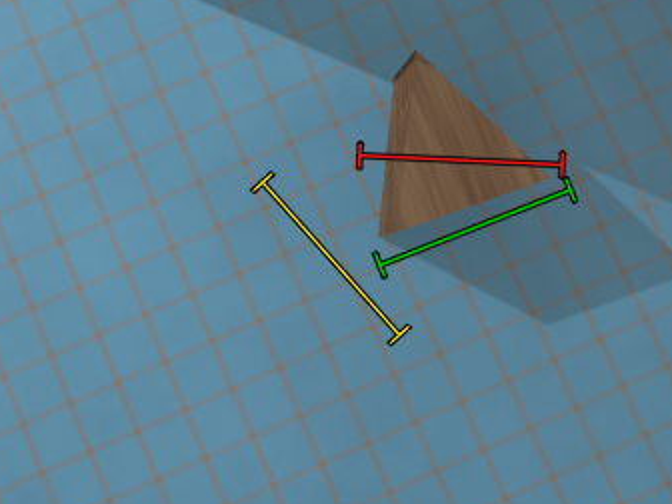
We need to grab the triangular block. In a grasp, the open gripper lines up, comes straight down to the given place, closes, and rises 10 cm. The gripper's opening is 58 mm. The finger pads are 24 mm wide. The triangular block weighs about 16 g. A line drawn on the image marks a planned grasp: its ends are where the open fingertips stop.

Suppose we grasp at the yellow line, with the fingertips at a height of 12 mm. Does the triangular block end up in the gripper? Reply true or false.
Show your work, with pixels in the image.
Open fingertips: (262, 182) and (399, 334)
Way in: clear.
Between the pads: nothing. They close 5 mm to the side of it.
Answer: false
